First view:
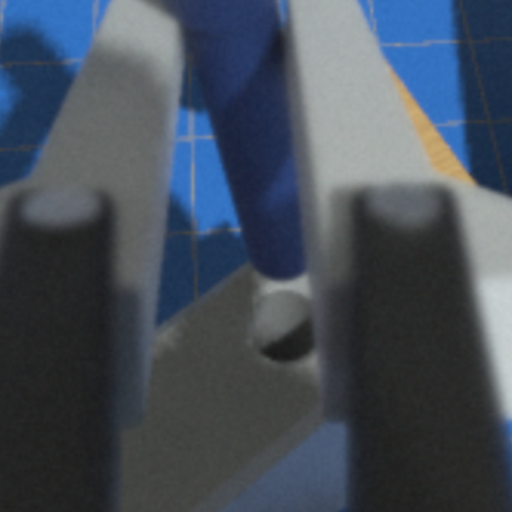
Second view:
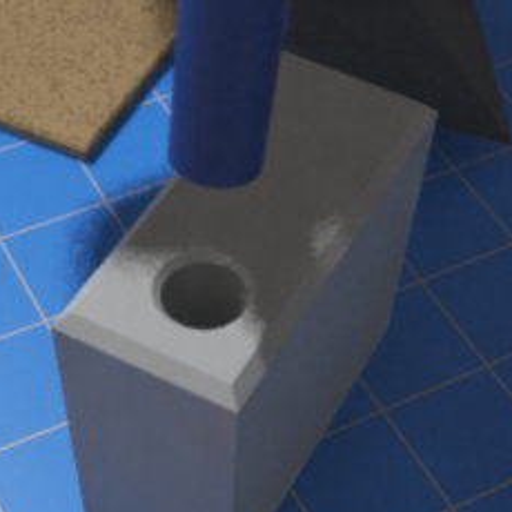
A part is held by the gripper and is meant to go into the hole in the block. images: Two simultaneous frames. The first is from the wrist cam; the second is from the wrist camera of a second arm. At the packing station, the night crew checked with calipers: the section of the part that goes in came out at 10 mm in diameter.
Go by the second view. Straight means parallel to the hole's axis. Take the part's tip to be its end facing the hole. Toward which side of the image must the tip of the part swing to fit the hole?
Right
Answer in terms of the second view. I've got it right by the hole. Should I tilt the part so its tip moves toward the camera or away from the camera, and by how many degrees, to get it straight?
Tip away from the camera, 7°
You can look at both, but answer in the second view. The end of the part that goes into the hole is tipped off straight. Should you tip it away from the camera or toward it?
away
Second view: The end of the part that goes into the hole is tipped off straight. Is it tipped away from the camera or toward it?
toward
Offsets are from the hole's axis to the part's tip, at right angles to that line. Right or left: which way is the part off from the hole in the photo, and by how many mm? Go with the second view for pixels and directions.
Right, 1.0 mm
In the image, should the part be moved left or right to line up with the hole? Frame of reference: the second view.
Left
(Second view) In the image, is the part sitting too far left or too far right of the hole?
Right
